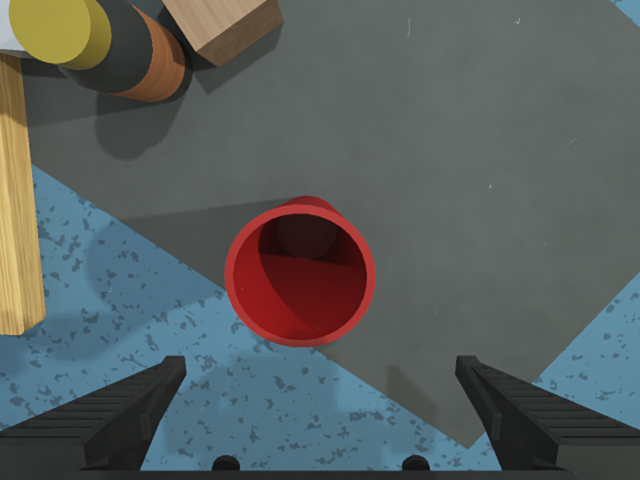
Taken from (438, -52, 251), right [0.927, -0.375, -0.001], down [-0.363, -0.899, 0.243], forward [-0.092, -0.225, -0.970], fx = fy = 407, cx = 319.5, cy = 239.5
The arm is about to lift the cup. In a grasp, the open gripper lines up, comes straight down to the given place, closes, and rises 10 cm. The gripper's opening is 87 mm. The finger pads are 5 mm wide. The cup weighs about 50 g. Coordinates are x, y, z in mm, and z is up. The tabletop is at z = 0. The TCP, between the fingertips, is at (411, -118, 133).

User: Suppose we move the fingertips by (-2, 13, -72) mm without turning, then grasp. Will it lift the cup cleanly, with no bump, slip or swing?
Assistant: Yes
